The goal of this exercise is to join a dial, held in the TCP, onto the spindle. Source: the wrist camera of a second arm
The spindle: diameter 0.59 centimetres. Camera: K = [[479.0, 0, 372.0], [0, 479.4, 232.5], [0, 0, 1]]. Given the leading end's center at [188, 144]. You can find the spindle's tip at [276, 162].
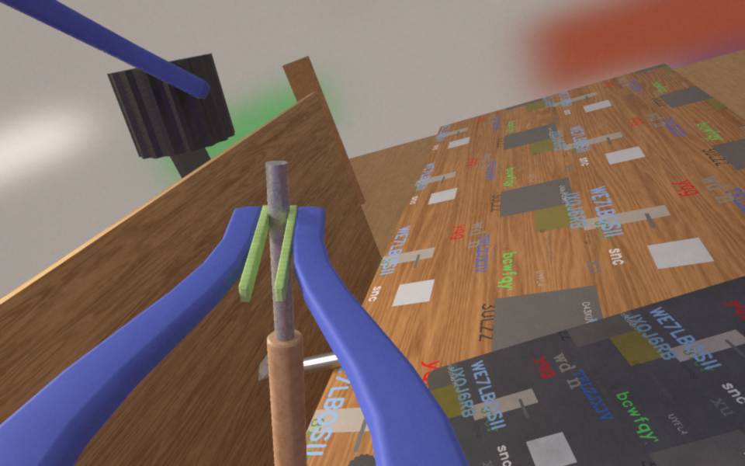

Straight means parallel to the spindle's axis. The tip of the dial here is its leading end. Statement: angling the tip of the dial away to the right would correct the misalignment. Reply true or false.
false

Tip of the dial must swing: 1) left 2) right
1

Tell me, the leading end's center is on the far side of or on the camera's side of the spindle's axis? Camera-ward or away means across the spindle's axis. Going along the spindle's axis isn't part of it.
far side

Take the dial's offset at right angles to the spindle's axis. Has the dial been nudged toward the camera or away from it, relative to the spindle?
Away from it

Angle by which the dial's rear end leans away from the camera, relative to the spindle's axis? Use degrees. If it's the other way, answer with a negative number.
-1

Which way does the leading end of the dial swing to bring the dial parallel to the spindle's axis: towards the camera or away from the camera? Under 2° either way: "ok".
ok
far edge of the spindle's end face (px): [275, 160]
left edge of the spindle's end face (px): [265, 163]
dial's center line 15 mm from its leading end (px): [170, 90]
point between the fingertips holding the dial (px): [194, 87]
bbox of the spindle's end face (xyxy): [265, 160, 287, 164]
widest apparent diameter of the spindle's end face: 22 px
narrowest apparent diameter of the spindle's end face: 4 px
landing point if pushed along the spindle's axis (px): [189, 154]
